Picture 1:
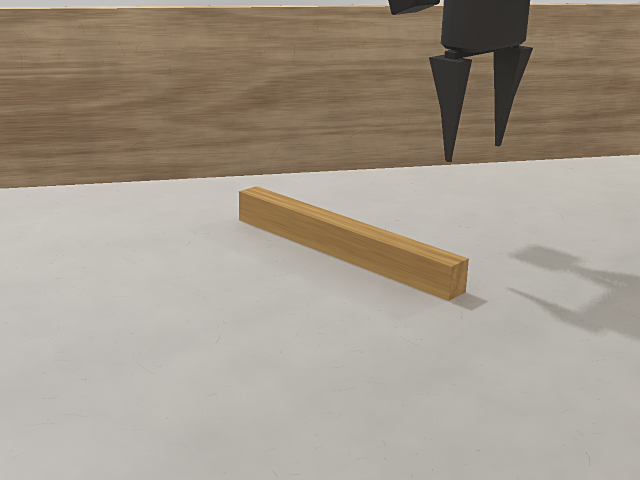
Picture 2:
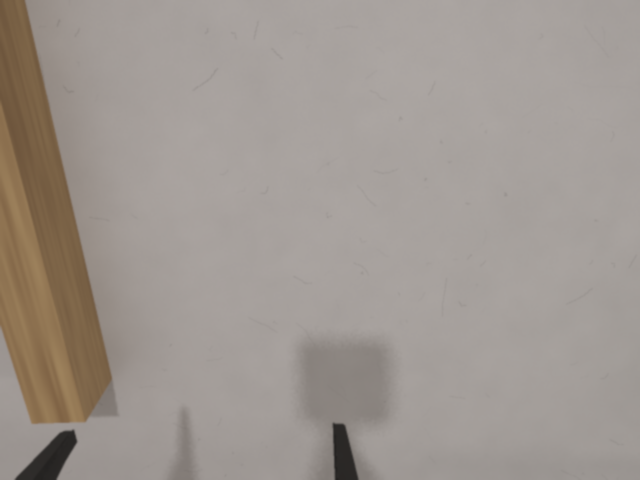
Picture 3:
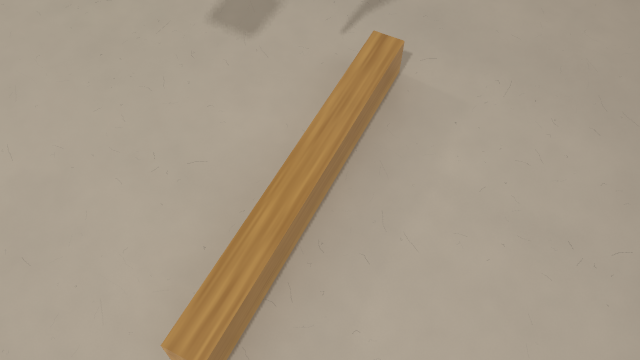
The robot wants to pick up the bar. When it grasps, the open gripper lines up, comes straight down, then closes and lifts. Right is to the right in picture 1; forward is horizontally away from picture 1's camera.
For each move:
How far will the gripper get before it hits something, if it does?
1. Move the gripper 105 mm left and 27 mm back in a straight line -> All the way
